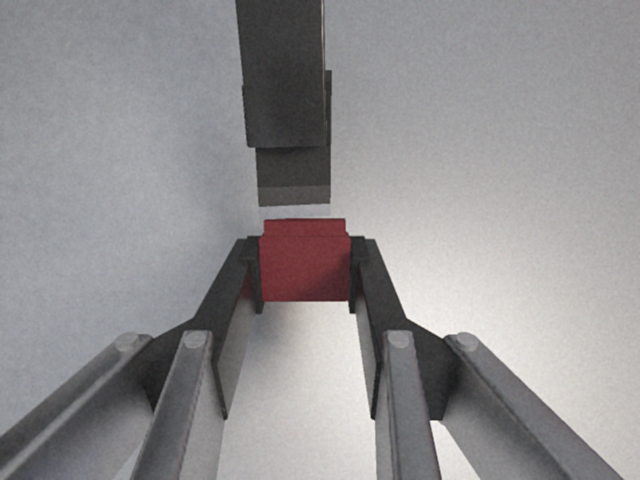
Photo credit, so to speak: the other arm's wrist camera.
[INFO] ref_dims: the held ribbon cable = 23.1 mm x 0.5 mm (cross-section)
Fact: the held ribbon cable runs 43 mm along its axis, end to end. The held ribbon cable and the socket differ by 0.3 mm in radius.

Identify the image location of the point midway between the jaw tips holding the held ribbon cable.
[291, 144]
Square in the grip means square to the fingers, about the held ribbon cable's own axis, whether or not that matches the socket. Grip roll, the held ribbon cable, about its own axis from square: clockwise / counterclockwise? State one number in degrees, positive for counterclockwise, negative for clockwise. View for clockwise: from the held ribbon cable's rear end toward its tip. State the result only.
12
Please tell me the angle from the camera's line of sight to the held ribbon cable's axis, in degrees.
76
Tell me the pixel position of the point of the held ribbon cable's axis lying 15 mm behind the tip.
[294, 170]
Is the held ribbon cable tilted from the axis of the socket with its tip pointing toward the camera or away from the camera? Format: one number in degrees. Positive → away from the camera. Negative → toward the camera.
0
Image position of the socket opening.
[305, 219]
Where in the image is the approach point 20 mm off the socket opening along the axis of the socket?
[304, 159]
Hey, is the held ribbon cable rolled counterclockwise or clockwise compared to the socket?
counterclockwise
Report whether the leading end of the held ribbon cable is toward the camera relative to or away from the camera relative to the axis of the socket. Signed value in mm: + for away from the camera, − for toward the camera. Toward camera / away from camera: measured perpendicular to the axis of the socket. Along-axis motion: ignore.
-5
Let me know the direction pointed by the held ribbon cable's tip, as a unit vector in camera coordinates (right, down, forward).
[0.00, 0.95, 0.31]
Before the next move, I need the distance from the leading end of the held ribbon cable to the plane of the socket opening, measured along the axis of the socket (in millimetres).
2
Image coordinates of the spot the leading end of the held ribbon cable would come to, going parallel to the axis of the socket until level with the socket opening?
[295, 223]
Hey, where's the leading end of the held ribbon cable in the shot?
[295, 217]
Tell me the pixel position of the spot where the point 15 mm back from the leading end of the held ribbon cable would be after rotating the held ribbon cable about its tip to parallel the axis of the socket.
[294, 170]
